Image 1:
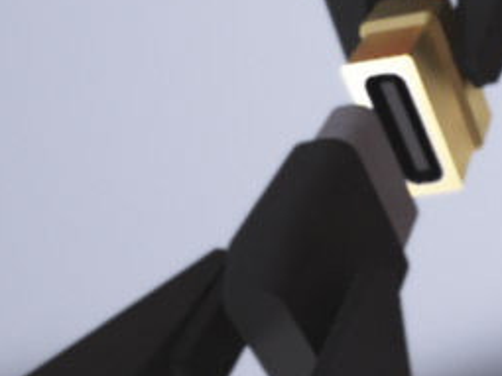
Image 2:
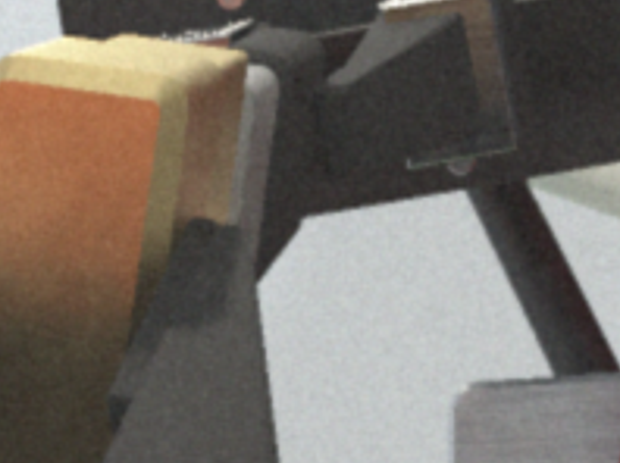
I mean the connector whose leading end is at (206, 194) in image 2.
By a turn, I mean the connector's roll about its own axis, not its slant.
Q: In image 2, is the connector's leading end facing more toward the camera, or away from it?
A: toward
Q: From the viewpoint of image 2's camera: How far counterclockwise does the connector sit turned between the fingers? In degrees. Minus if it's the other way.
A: -18
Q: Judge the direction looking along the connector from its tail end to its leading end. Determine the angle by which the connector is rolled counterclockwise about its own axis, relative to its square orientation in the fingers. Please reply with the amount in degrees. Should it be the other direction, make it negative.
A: 18
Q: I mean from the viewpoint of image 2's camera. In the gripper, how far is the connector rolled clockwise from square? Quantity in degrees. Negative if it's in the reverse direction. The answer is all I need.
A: 18
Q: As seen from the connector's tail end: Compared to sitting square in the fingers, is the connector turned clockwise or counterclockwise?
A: counterclockwise
